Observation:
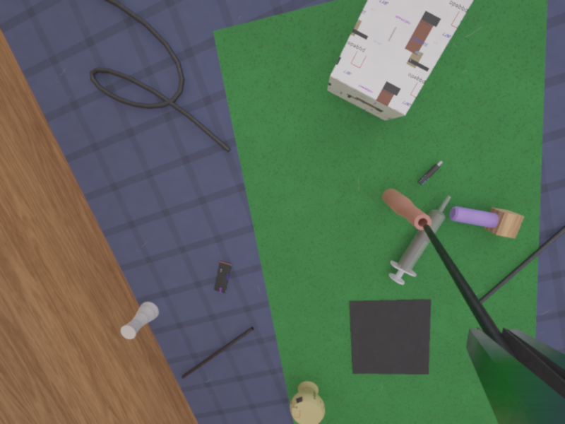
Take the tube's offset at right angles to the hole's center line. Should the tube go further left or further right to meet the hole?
right

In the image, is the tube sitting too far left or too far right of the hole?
Left

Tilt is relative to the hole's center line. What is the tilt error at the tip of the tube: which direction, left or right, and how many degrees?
Right, 9.6°
